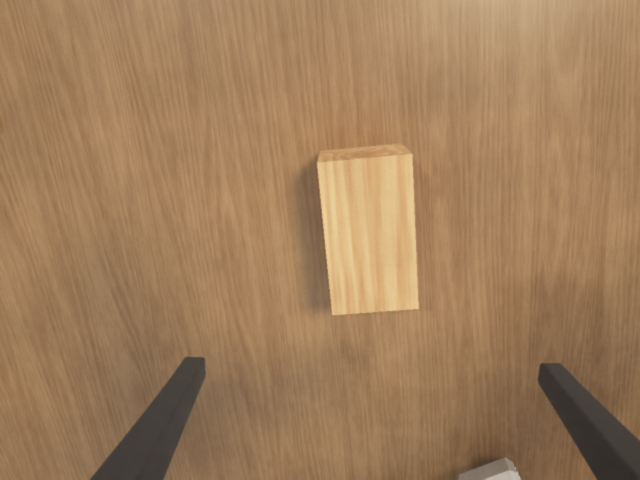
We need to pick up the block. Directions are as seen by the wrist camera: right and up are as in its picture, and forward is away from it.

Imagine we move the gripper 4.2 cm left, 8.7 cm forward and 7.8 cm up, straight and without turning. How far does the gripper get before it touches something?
About 9.7 cm
